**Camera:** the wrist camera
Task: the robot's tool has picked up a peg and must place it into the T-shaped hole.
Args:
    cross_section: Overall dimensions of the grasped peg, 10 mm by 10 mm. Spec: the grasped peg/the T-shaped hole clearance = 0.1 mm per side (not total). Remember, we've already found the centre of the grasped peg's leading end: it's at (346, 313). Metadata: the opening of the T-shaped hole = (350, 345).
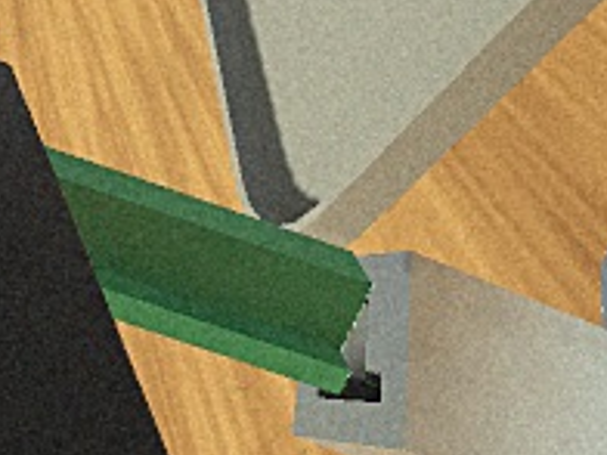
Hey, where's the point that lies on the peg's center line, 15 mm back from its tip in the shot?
(203, 264)
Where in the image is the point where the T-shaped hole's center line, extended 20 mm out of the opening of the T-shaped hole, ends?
(182, 279)
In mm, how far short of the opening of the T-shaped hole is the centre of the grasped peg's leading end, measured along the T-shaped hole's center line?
7.9 mm
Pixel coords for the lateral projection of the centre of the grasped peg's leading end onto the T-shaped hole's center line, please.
(285, 319)
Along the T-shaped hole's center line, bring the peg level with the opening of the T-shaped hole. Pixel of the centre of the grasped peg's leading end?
(416, 340)
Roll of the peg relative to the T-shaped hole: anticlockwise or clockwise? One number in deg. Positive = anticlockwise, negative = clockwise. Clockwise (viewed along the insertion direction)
-42
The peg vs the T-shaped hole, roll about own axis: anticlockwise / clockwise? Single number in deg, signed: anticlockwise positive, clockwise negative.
-42
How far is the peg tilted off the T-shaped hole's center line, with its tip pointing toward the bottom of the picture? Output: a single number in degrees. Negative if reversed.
-2
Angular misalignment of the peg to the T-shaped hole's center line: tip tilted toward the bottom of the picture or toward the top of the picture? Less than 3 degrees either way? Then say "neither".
neither
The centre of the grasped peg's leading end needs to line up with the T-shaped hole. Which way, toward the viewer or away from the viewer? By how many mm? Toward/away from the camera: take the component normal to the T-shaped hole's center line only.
9.6 mm away
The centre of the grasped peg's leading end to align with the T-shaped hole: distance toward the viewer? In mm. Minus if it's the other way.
-9.6
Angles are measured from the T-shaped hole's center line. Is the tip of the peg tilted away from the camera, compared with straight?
No
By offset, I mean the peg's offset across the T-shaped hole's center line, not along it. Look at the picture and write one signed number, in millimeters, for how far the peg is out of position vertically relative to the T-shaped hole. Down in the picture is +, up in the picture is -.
-2.6 mm
